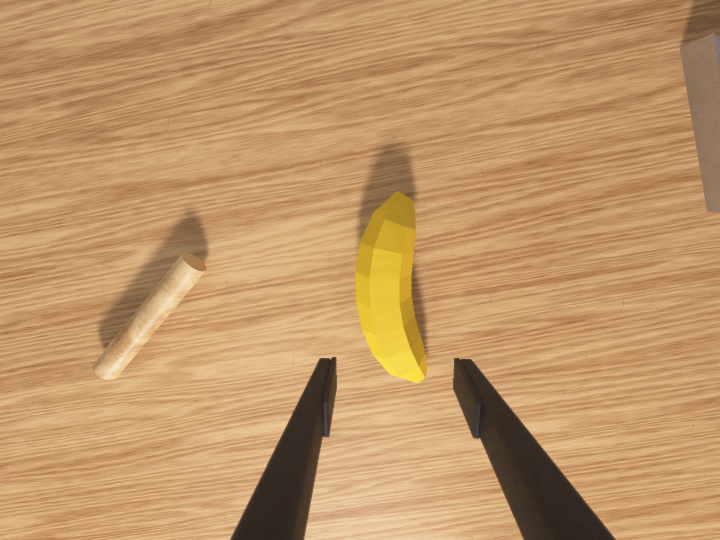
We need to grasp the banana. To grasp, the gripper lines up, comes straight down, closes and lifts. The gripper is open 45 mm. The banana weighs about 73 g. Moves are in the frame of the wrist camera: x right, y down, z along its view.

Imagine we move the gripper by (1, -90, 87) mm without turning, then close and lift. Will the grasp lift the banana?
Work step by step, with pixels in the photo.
Open fingertips: (347, 187) and (421, 187)
Their height above the table: 8 mm
Way in: clear.
The fingers overlap it by 4 mm from their tips.
They meet a corner or a slope.
That's too steep for friction to hold.
Answer: No

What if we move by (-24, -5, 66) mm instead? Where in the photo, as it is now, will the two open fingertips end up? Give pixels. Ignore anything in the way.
(300, 331) and (381, 332)

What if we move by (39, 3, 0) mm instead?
(436, 379) and (553, 379)

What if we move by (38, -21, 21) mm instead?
(425, 312) and (527, 313)

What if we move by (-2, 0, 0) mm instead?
(330, 372) and (447, 372)
